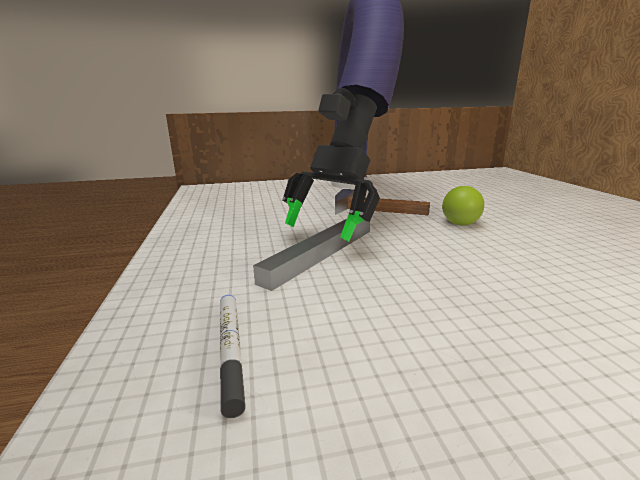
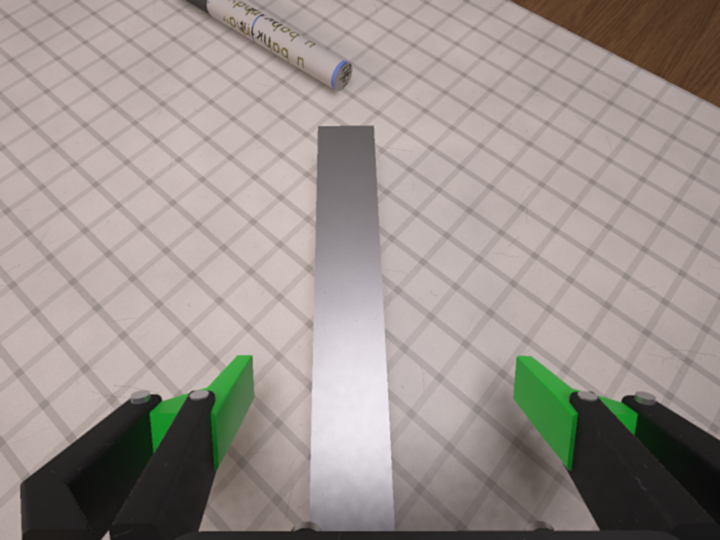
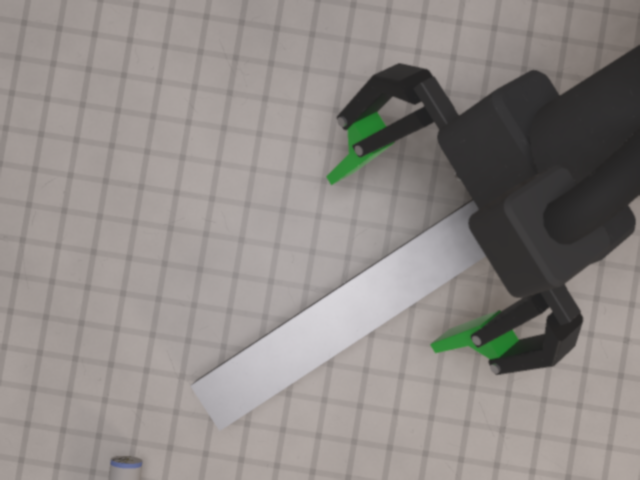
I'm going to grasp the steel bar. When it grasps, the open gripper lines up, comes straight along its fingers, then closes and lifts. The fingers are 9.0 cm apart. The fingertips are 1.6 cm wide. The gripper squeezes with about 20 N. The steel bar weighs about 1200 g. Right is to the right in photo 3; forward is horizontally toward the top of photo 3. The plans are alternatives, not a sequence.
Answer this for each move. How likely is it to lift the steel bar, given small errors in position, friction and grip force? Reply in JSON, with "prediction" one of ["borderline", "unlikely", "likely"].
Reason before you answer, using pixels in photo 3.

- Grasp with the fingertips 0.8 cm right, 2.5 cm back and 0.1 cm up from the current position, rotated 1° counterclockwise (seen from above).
Open fingertips: (356, 231) and (457, 387)
Their height above the table: 3.0 cm
Way in: clear.
Between the pads: nothing. They close 0.1 cm short of it.
Answer: {"prediction": "unlikely"}

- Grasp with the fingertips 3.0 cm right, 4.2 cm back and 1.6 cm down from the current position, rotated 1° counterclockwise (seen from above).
Open fingertips: (399, 265) and (496, 415)
Their height above the table: 1.3 cm
Way in: a finger hits the steel bar at (431, 245).
Answer: {"prediction": "unlikely"}
